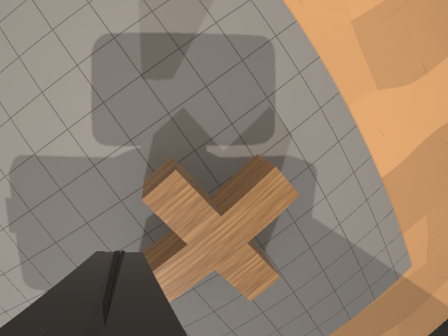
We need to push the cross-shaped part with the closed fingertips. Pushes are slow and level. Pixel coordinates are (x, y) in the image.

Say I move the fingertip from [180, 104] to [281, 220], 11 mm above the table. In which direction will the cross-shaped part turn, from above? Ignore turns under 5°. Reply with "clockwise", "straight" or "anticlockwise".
clockwise
